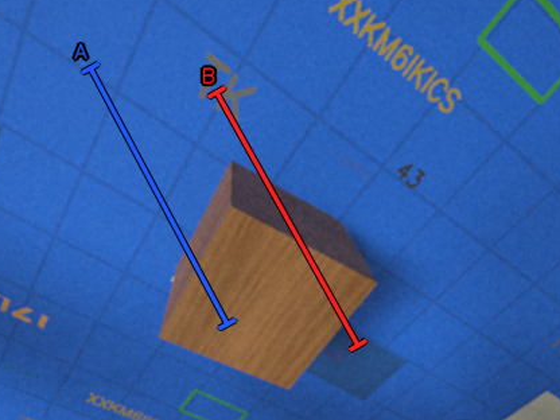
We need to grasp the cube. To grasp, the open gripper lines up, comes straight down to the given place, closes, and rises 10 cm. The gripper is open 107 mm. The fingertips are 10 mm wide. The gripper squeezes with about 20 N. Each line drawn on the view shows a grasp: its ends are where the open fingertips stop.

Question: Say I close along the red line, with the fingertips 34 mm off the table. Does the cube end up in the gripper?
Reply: No.
